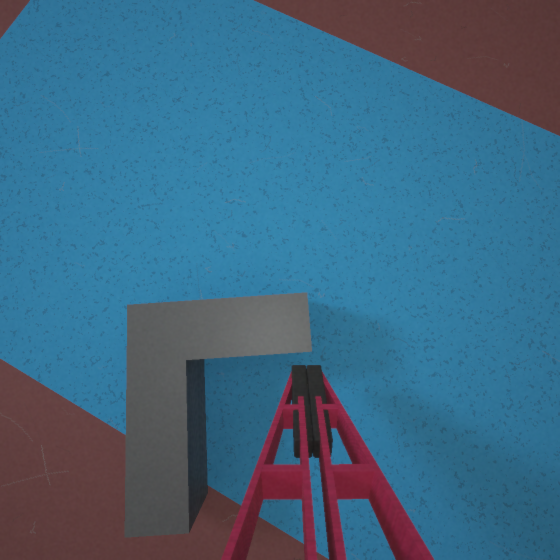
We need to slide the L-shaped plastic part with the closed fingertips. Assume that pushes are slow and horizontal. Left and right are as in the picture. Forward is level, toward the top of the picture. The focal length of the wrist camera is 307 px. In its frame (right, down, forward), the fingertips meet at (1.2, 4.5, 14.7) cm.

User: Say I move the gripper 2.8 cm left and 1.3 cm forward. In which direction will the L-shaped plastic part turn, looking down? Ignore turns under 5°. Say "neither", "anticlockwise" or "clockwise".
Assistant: anticlockwise
